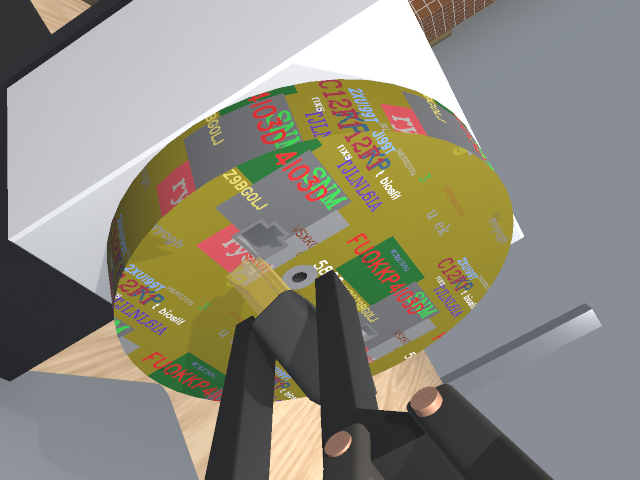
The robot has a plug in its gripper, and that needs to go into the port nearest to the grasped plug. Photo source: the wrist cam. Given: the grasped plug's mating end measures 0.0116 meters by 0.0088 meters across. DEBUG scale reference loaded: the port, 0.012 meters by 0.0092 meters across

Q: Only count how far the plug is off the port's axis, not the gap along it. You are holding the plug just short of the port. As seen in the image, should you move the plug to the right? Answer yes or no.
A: Yes
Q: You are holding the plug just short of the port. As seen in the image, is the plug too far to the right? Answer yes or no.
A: No
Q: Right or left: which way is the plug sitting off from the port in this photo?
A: left
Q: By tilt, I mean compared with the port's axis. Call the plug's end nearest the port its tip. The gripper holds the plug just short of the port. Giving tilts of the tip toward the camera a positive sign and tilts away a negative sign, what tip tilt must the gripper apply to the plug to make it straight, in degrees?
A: -4°
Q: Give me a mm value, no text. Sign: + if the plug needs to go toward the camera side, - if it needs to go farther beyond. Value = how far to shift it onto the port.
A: 2.0
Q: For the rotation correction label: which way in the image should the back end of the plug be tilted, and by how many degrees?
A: Left, 21°
